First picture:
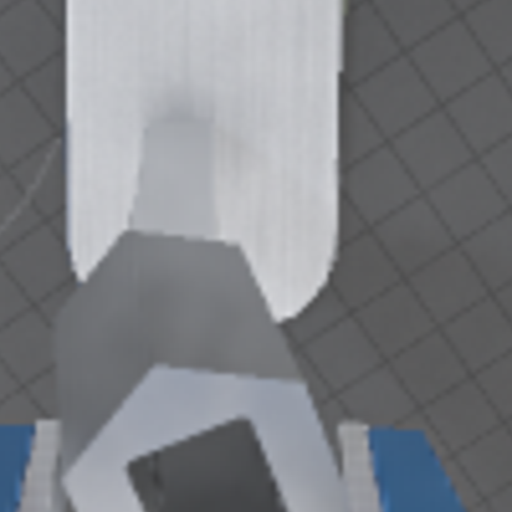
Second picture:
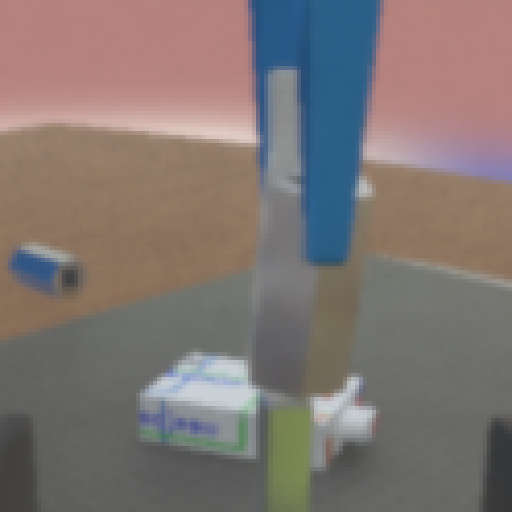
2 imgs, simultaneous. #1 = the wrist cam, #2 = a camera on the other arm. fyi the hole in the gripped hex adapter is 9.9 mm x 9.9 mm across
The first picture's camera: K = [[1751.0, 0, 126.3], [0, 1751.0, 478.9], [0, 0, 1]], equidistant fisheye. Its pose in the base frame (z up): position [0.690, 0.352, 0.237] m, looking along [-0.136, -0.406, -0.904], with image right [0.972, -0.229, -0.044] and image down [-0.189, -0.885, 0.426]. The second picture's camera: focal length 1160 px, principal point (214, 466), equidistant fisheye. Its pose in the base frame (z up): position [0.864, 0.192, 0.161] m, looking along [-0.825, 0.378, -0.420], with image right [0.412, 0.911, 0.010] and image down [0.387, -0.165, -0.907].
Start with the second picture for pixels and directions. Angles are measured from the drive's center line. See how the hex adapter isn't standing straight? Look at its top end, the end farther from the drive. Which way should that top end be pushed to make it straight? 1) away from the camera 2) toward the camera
1
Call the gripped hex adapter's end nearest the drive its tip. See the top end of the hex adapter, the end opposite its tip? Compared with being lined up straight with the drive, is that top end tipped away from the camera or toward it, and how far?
Toward the camera, 5 degrees.
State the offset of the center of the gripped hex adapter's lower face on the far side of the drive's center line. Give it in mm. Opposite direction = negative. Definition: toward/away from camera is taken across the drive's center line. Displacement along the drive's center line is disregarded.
0.5
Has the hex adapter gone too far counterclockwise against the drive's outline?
Yes
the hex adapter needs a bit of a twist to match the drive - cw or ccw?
cw
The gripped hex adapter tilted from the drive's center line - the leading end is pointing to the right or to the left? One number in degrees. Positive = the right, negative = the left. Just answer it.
-4
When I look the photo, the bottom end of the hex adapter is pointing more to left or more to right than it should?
left
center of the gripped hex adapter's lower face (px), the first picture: (167, 331)
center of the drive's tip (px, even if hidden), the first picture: (168, 335)
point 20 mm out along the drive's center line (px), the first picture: (163, 416)
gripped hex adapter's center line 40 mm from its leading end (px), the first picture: (208, 492)
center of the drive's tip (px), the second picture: (285, 395)
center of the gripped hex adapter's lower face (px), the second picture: (294, 377)
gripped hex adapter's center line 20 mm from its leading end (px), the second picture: (306, 284)
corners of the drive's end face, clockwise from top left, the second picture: (261, 389), (299, 387), (310, 401), (270, 404)
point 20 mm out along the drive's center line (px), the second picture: (288, 299)
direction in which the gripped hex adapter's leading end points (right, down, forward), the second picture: [-0.08, 0.86, 0.50]
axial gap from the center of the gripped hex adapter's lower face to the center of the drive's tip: 3.7 mm
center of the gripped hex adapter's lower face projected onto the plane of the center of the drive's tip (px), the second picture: (294, 395)
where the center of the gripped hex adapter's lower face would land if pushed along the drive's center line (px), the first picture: (168, 318)
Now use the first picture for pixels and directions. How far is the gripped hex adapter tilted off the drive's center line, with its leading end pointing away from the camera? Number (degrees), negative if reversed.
3
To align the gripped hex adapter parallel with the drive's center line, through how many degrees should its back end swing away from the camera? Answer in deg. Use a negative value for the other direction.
3
